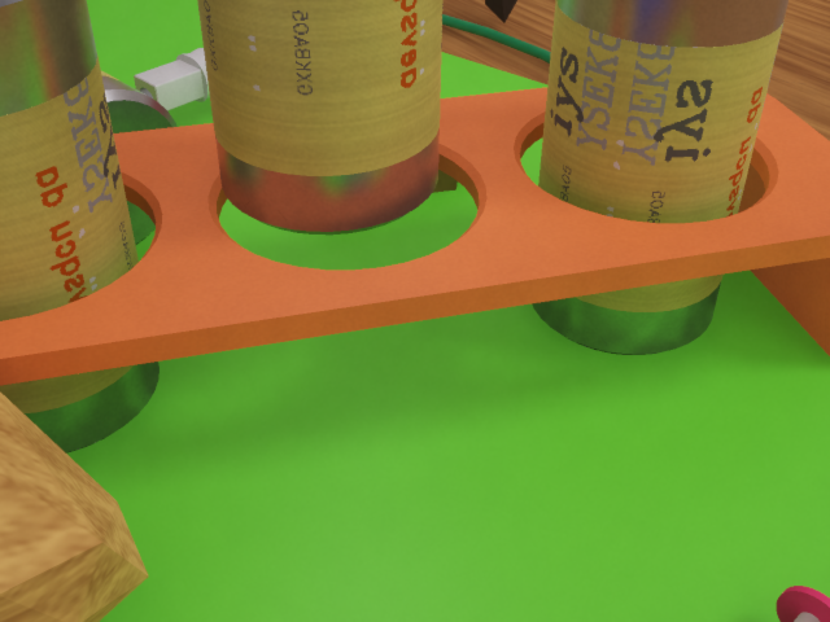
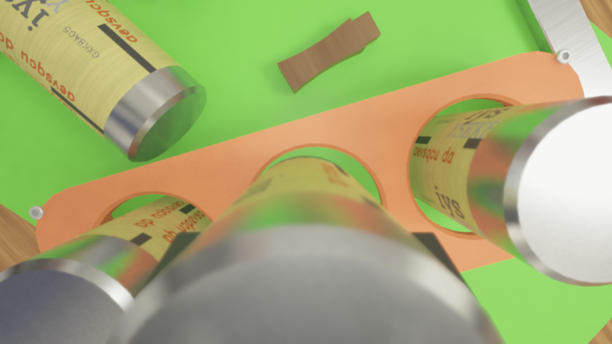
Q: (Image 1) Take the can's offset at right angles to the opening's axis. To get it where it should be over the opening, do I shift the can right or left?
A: right
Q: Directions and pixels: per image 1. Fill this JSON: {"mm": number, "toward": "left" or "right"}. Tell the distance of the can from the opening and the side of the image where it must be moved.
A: {"mm": 3, "toward": "right"}
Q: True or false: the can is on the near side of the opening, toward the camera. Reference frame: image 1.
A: False
